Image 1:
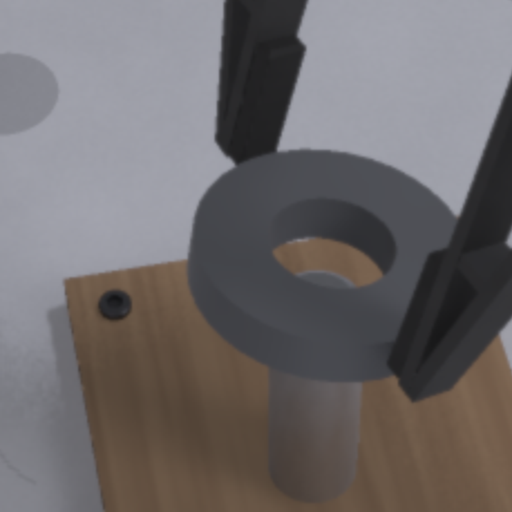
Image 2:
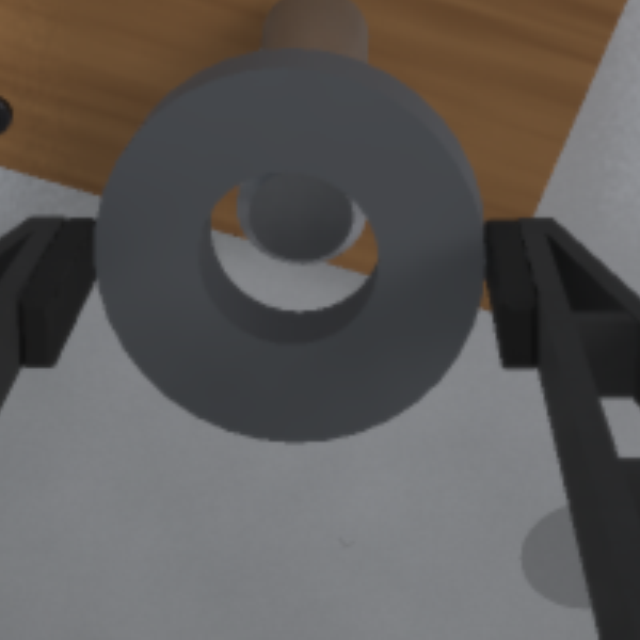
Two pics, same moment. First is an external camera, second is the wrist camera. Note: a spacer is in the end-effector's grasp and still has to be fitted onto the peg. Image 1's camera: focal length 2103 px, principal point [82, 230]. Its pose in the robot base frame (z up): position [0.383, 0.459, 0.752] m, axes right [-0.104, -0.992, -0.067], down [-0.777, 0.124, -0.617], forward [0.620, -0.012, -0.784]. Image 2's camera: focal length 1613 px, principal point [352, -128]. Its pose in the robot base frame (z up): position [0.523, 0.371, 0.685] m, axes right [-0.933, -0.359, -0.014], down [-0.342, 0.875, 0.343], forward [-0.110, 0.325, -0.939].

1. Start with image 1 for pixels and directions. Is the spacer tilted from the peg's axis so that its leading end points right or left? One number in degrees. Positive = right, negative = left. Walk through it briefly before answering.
Leading end at [323, 282]
10 mm back along its center line: [339, 208]
If it were straight, that would be at [325, 219]
The difference has a component of 13.8 px right
At about 10.54 px/mm, that's 13.8 / 10.54 = 1.3 mm
Its rear end leans asin(1.3 / 10) = 7° that way, so its leading end points left
Final answer: -7
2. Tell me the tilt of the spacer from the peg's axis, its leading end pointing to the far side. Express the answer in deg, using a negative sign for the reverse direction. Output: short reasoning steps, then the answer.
If it were straight, the spacer would be seen about 37° from end-on
It's seen about 46° from end-on
Its rear end leans 46 - 37 = 9° to the far side, so its leading end points to the near side
Final answer: -9
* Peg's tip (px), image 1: [317, 303]
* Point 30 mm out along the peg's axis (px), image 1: [324, 104]
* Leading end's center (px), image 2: [296, 229]
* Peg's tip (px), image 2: [301, 216]
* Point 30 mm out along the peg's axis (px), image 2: [277, 501]
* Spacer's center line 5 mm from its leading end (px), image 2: [288, 256]
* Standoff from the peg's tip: 2.9 mm
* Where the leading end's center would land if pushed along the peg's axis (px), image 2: [298, 208]
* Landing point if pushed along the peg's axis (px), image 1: [322, 299]
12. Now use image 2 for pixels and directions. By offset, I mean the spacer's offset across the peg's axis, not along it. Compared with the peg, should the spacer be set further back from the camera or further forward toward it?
Further back
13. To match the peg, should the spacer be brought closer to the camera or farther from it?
Farther
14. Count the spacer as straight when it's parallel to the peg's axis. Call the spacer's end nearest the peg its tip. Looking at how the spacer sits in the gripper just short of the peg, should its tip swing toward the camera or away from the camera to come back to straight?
Its tip should swing 11° toward the camera.
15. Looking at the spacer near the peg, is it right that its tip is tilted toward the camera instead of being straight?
No
